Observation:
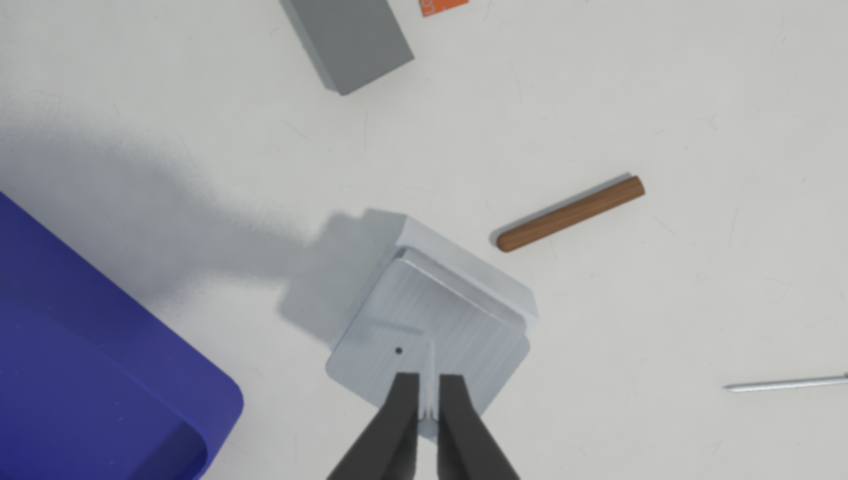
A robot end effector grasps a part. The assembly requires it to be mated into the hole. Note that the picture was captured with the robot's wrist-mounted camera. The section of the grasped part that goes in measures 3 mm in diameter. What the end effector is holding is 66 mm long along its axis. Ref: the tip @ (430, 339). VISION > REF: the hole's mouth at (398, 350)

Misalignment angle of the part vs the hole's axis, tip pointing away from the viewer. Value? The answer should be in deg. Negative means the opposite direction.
1.8

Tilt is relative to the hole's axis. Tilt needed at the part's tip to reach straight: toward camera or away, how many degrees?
Toward, 1.8°
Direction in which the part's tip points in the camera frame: [0.03, -0.22, 0.98]
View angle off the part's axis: 22.9°

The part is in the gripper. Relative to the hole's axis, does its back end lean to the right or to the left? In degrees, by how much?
Right, 5.1°

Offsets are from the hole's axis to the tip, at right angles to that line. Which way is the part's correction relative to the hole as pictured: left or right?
Left
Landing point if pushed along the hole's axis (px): (432, 335)
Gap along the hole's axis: 4.5 mm

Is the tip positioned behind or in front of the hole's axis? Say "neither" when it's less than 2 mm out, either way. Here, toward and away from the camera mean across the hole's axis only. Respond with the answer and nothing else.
In front
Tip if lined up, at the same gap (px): (396, 355)
